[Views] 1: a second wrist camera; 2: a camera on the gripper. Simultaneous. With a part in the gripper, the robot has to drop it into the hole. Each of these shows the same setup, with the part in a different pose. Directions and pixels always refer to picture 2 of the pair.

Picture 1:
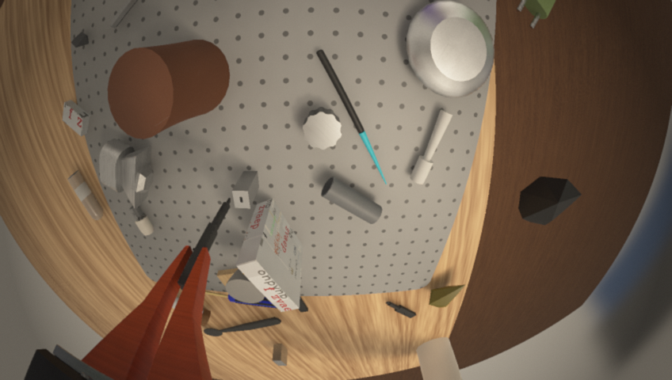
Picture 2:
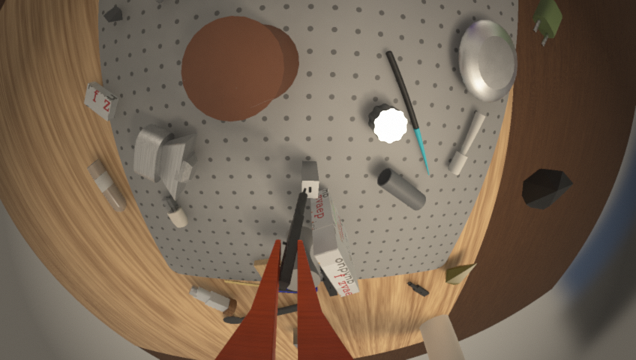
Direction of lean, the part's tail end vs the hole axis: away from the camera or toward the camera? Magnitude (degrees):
11 deg away
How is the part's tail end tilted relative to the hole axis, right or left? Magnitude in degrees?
10 deg left
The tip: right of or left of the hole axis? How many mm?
3.8 mm left
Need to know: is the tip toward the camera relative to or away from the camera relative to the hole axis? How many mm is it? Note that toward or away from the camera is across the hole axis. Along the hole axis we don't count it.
7.0 mm toward
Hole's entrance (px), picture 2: [310, 189]

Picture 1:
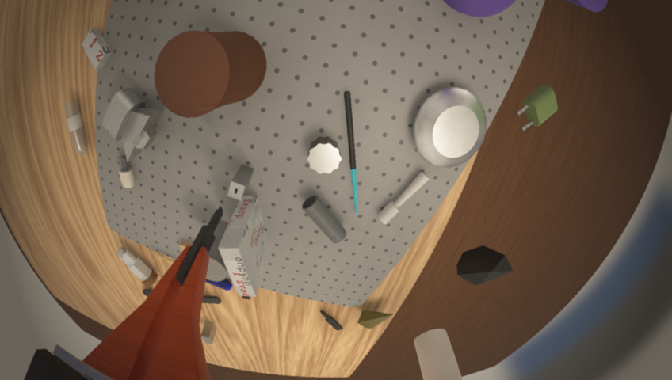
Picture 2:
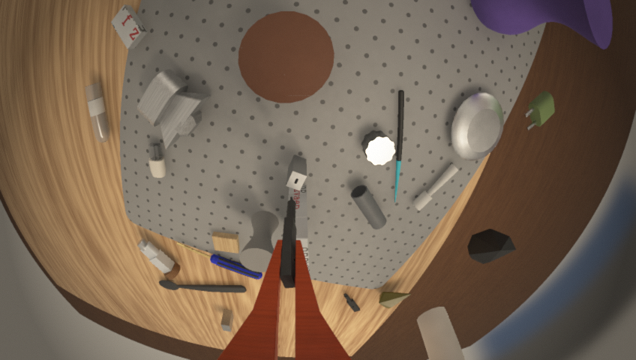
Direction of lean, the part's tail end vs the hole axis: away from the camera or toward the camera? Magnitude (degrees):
0 deg
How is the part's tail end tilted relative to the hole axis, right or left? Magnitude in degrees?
0 deg
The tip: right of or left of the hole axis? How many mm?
2.4 mm left
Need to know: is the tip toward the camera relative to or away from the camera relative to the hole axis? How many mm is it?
2.3 mm toward
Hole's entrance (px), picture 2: [296, 181]

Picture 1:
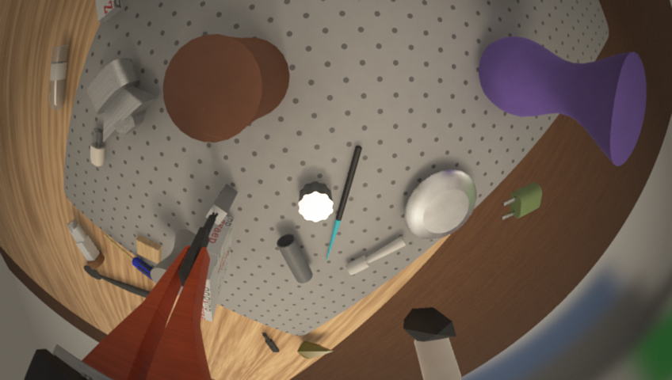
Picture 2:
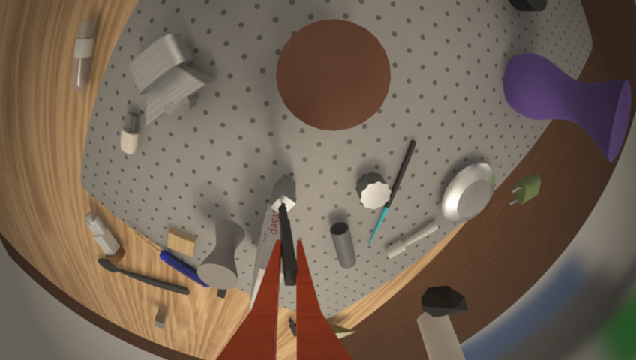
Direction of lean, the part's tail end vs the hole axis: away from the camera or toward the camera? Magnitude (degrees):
6 deg toward
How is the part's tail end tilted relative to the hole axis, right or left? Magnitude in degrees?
5 deg right
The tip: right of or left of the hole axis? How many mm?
0.6 mm left
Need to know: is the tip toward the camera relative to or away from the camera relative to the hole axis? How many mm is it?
2.2 mm toward
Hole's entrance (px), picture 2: [283, 205]

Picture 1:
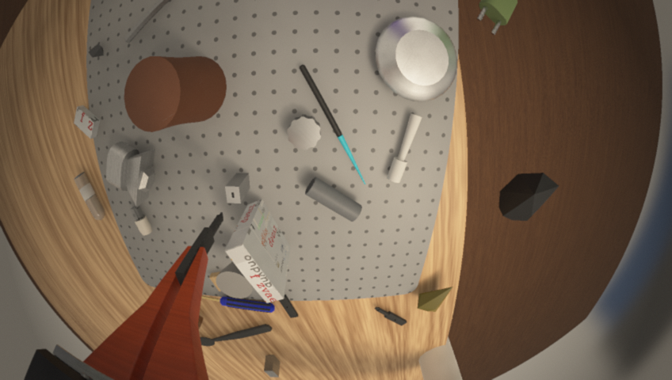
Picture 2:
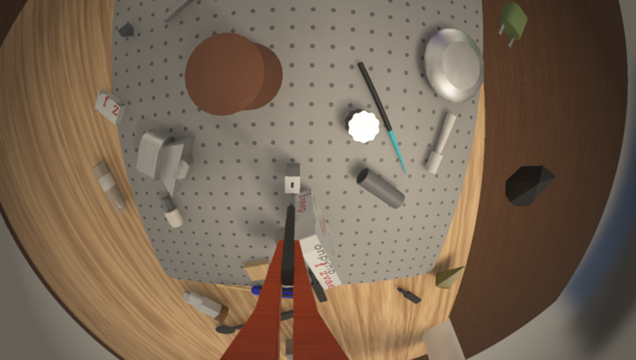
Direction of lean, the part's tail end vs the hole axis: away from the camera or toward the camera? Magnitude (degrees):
0 deg
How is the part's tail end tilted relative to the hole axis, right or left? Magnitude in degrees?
0 deg
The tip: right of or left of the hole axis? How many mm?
0.2 mm right
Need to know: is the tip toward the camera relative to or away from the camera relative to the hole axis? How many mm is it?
2.6 mm away
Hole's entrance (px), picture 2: [292, 185]

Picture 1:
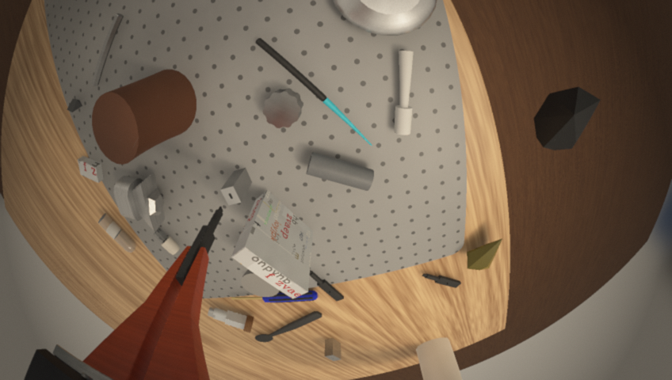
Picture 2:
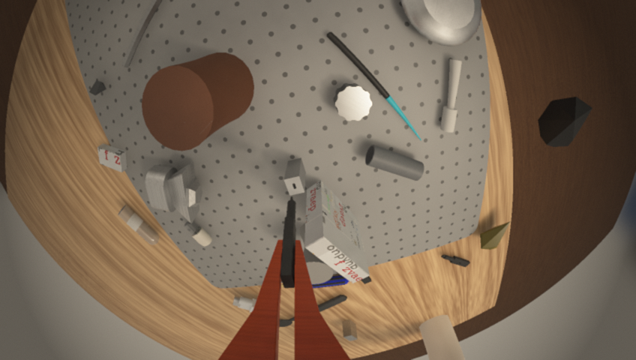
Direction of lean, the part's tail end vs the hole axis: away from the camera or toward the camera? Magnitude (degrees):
1 deg toward
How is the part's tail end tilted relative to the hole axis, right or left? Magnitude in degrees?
2 deg right
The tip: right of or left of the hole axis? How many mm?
0.5 mm left
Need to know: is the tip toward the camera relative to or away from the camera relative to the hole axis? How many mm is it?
1.2 mm toward
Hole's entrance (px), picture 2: [294, 186]

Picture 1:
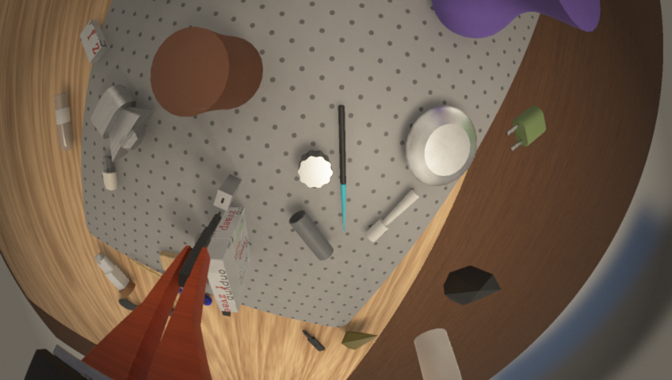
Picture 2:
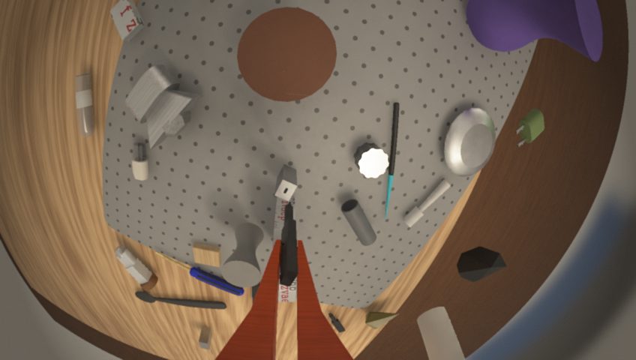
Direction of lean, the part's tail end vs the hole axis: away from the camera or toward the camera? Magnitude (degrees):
1 deg toward
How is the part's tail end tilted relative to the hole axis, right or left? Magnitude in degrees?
0 deg
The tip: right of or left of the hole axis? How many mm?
2.5 mm right
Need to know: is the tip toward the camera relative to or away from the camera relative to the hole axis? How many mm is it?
2.1 mm away
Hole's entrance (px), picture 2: [285, 190]
